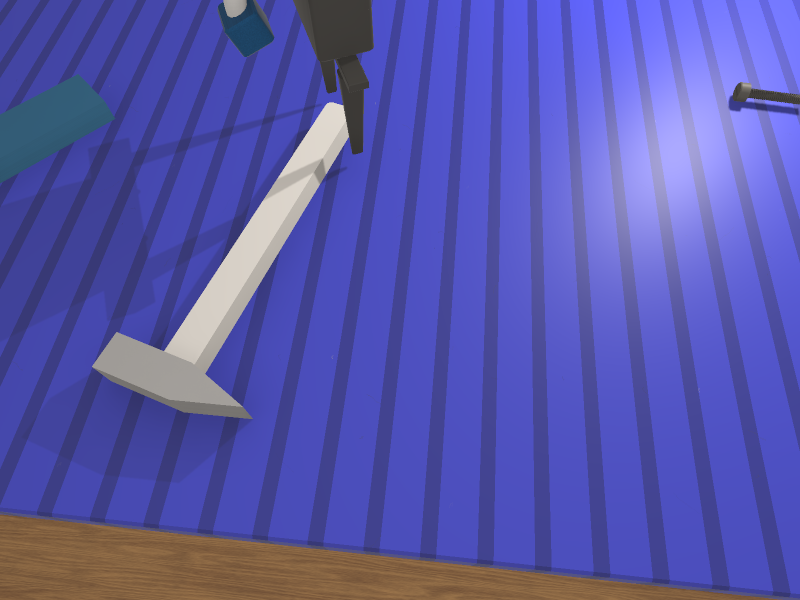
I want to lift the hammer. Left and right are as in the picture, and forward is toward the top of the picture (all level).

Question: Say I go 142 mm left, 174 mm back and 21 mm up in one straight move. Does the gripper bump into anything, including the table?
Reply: Yes.
